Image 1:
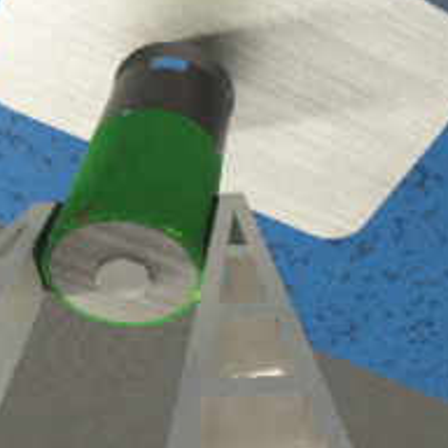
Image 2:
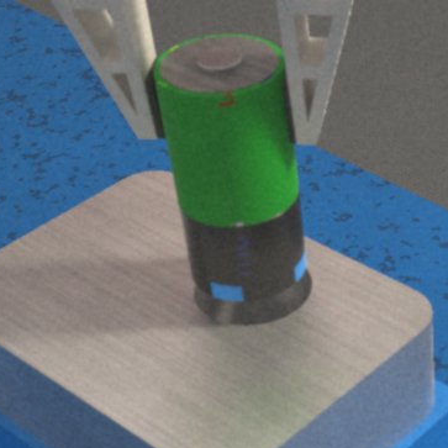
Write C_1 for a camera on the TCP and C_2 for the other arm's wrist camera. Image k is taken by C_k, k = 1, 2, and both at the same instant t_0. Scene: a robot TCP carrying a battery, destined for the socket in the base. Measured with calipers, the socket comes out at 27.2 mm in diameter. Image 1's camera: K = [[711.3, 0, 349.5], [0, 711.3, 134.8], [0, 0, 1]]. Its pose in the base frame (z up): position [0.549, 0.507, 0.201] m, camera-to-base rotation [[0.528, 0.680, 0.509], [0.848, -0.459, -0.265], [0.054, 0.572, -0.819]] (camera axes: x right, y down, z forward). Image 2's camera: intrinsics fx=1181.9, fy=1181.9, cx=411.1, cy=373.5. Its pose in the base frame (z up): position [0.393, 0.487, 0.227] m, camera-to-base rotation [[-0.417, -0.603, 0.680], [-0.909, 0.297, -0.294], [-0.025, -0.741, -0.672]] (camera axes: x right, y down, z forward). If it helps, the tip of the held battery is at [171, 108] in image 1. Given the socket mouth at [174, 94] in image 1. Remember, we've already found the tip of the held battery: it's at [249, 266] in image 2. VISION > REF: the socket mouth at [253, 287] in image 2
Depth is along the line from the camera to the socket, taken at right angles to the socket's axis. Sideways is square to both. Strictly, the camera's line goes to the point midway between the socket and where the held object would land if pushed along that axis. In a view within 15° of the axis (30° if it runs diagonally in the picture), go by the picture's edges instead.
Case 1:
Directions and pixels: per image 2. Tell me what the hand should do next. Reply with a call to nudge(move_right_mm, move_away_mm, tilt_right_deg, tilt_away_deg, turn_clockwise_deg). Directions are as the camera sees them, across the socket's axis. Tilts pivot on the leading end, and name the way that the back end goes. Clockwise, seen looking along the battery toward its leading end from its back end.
nudge(0.2, 0.1, 0, 0, 0)

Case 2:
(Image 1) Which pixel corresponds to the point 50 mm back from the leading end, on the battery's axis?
[124, 274]

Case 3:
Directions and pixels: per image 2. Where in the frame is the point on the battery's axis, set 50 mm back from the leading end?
[219, 62]

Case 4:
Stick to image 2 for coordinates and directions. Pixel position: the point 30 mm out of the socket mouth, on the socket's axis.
[236, 175]

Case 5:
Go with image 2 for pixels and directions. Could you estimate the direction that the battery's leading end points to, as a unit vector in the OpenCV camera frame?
[0.02, 0.74, 0.67]

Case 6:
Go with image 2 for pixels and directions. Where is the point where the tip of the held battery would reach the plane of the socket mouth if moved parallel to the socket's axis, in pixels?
[252, 287]

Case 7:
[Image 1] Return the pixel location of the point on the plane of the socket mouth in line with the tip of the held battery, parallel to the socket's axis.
[175, 94]

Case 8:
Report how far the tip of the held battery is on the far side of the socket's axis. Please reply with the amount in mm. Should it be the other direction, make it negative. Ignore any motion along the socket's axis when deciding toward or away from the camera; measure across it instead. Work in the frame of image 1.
-0.2
